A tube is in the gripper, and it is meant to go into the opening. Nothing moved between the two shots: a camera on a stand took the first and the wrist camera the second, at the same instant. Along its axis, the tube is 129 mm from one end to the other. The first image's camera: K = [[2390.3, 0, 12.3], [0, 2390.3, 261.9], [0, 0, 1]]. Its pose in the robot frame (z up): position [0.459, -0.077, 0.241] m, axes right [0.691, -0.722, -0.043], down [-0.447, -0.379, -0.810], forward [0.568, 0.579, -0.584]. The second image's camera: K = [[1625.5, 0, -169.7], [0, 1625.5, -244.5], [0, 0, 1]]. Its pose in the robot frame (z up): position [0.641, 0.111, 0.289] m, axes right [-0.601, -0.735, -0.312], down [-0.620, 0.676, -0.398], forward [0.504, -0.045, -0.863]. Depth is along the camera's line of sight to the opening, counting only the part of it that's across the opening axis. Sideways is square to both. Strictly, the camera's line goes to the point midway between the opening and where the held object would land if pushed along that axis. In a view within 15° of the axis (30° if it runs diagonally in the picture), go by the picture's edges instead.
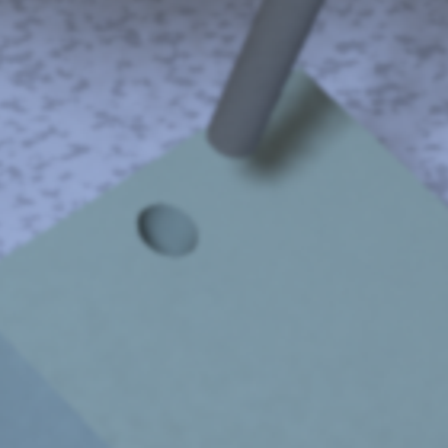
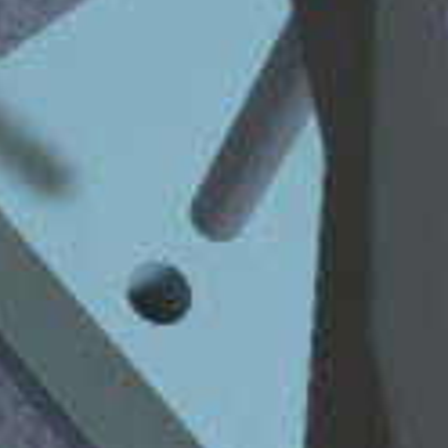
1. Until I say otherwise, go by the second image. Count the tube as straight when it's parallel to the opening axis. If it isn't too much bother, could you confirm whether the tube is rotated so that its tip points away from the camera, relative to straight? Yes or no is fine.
Yes
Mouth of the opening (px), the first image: (167, 230)
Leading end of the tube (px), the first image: (231, 137)
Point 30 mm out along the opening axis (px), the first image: (235, 108)
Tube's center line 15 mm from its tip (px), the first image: (262, 69)
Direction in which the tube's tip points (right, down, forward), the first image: [-0.21, 0.58, 0.79]
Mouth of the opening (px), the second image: (159, 292)
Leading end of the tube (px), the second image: (217, 215)
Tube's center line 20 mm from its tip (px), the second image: (250, 156)
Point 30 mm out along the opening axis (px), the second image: (200, 204)
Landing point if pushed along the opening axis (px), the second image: (178, 293)
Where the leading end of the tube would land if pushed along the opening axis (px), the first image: (170, 245)
